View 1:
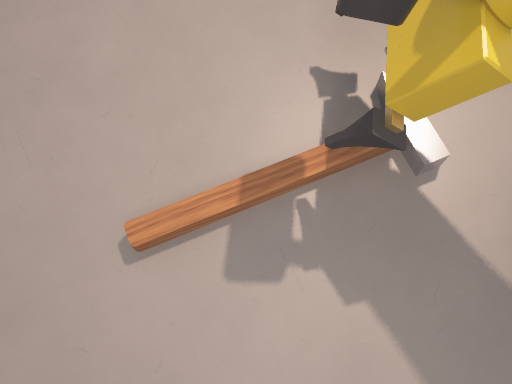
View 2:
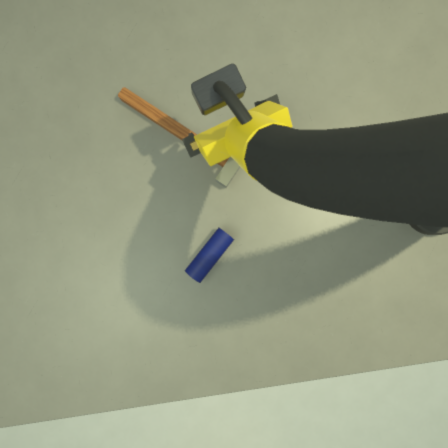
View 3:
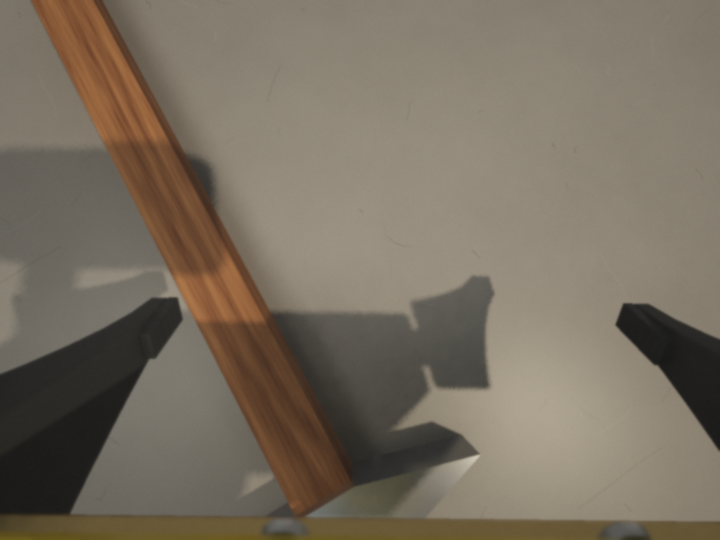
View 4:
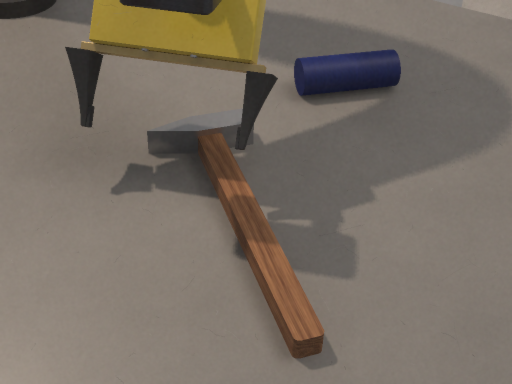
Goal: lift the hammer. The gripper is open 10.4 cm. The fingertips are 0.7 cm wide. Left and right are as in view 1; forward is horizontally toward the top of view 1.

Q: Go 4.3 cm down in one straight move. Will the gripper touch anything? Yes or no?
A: Yes
